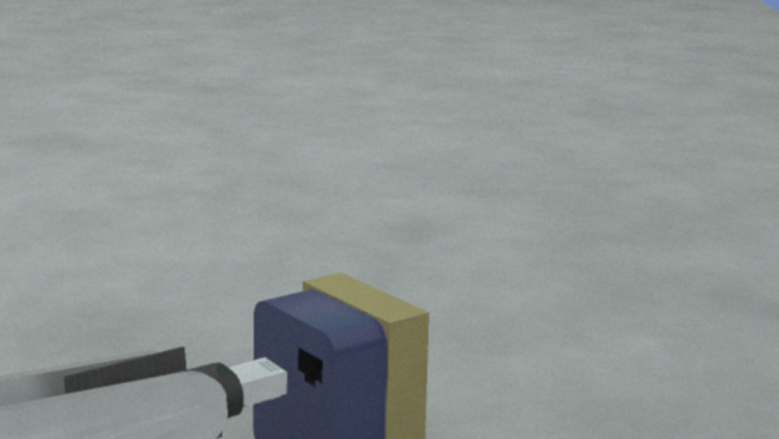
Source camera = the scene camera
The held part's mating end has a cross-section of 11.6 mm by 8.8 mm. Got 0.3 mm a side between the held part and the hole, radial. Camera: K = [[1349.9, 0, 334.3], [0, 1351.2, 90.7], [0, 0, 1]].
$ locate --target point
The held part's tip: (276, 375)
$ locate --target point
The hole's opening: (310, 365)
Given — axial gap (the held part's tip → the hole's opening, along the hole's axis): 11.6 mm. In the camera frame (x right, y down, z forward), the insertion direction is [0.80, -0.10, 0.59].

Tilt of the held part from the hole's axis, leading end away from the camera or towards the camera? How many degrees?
Towards, 4.6°
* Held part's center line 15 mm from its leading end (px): (229, 388)
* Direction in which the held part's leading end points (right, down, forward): [0.84, -0.13, 0.52]
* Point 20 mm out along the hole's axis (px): (251, 381)
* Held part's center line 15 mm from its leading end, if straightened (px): (231, 387)
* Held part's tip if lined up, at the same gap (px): (276, 374)
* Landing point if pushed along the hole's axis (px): (309, 365)
